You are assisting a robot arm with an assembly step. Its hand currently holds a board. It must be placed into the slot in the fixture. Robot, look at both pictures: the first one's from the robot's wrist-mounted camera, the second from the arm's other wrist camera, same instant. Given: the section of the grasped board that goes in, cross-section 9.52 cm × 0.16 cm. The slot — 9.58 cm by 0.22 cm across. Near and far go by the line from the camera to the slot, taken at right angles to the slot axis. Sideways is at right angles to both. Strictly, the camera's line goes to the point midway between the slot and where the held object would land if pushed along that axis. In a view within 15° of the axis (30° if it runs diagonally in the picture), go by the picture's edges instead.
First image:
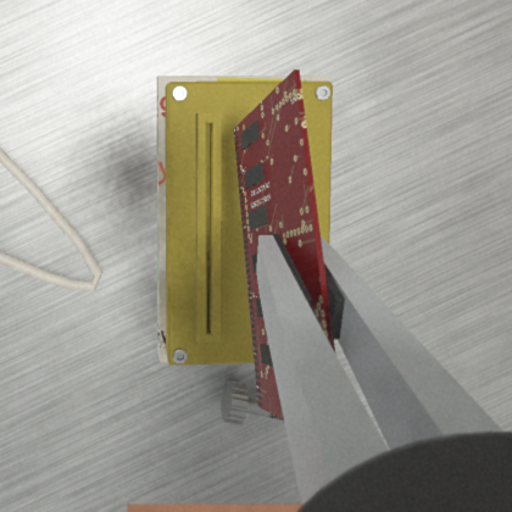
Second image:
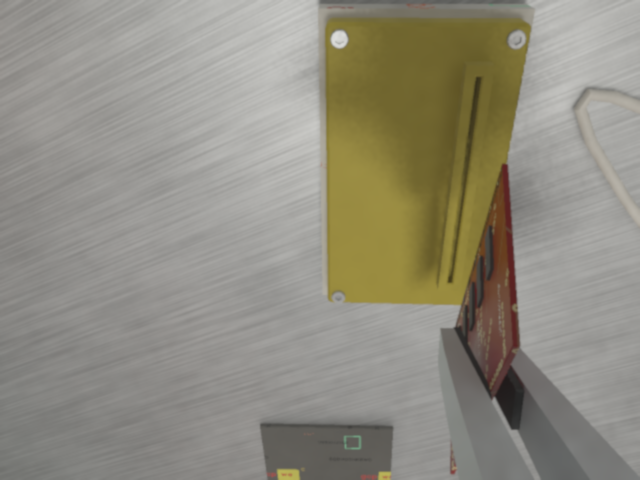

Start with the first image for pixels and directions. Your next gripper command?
Swing the board's tail end 7° left and 20° down in the image, pivoting on its leading end. Shift the board 4.6 mm left and 1.7 mm down in the image. Then push it straight in.
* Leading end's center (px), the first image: (246, 258)
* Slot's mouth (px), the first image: (209, 229)
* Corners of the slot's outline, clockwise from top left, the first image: (207, 127), (212, 127), (211, 329), (206, 329)
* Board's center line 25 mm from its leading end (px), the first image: (274, 252)
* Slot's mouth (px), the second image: (462, 191)
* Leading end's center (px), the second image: (474, 266)
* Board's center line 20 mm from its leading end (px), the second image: (475, 317)
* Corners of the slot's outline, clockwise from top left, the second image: (475, 81), (481, 81), (452, 280), (448, 280)
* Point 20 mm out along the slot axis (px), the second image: (471, 214)
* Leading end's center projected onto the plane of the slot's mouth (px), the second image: (451, 195)
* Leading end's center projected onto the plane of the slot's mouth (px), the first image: (219, 225)
